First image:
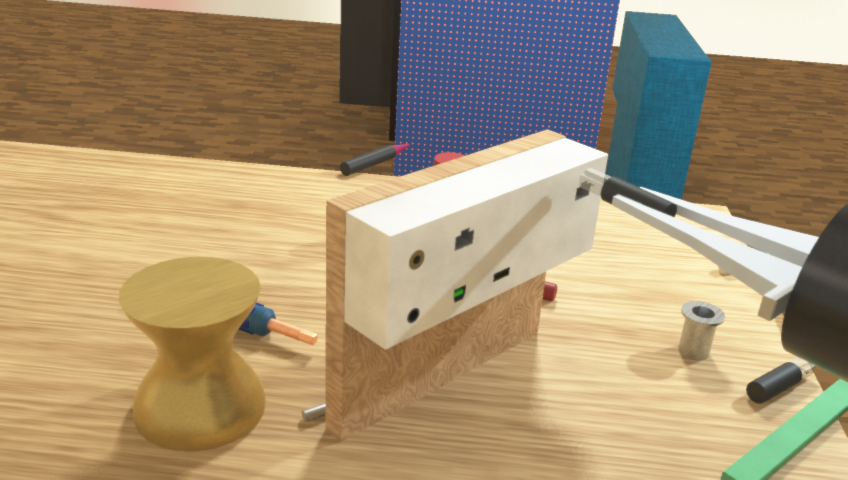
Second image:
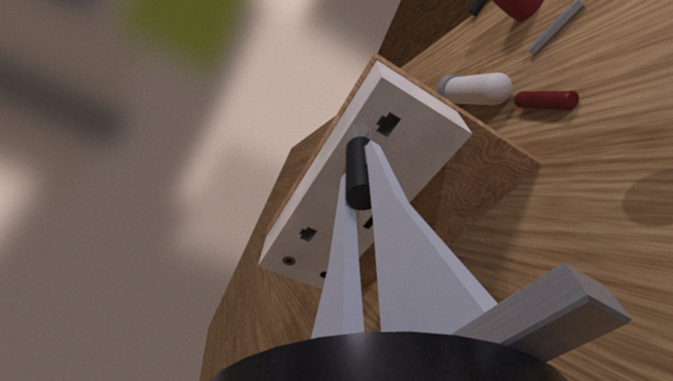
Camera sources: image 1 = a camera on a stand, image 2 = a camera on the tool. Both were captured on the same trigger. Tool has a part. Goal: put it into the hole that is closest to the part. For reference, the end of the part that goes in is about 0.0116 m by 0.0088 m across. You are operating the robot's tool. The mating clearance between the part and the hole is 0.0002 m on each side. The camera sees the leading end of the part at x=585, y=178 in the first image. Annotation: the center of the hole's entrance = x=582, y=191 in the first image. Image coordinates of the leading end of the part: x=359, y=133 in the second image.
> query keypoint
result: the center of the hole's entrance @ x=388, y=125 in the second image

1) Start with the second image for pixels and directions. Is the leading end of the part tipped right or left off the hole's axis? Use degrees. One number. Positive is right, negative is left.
0.7
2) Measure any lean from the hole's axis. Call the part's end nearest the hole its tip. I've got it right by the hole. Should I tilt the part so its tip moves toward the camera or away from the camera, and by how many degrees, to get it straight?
Tip away from the camera, 2.6°
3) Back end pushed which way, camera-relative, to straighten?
Toward the camera.
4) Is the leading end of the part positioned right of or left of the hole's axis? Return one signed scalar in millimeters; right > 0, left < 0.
-15.7
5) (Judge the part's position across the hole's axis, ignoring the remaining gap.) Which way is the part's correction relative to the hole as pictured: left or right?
Right
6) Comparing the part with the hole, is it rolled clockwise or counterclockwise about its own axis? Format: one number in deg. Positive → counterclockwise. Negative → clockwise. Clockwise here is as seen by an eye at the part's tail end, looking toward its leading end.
-2.2
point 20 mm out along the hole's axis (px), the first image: x=613, y=204
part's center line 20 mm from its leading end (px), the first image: x=616, y=192
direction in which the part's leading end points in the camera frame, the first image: [-0.66, -0.40, 0.64]
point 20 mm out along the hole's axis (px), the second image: x=392, y=142
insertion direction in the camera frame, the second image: [0.01, -0.59, 0.80]
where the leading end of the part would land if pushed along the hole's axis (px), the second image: x=358, y=127
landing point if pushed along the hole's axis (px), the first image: x=575, y=174
